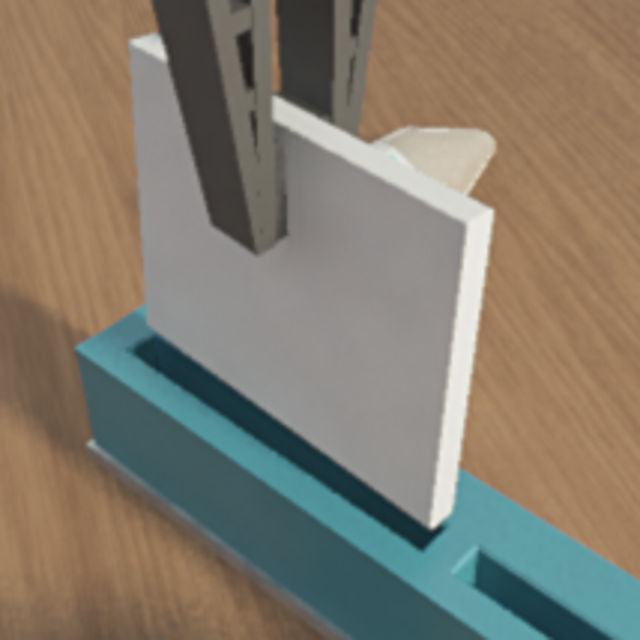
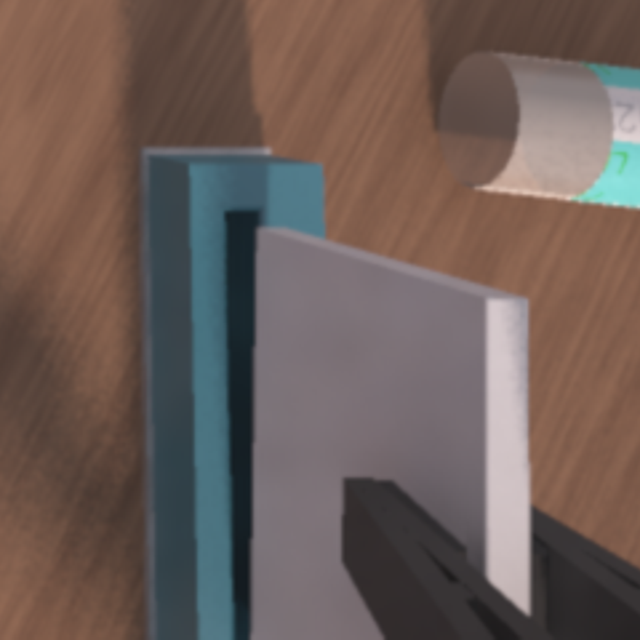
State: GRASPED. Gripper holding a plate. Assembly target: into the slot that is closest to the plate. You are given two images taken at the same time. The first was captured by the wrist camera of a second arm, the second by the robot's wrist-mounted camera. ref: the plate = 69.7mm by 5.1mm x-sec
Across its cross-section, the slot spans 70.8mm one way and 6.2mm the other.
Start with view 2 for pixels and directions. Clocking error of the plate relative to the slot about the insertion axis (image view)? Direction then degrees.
CW 2 deg
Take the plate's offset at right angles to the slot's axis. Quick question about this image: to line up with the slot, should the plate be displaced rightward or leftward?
It should be displaced leftward.
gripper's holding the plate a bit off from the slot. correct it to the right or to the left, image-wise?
to the left
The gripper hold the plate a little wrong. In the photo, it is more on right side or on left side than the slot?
Right side
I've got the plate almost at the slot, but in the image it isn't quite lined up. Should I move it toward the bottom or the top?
top
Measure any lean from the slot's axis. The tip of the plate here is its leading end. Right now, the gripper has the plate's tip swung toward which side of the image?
Left
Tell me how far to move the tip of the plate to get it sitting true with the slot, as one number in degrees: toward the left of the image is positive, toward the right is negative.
-5°
